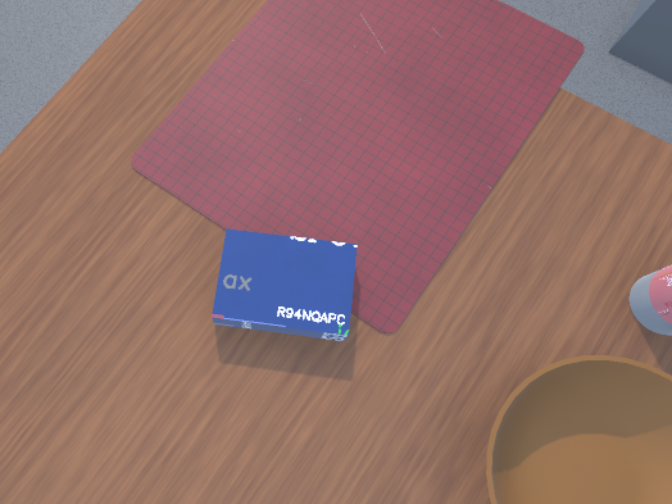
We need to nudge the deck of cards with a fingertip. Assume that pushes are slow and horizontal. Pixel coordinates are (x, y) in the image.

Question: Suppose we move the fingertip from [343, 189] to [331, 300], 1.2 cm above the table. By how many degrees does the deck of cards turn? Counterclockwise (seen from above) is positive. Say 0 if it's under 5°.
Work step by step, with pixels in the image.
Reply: In the image, it goes mostly down.
The center of mass is at [284, 284].
The push's line passes right of the center of mass.
Pushing down, right of the center of mass, turns it clockwise.
Answer: -44
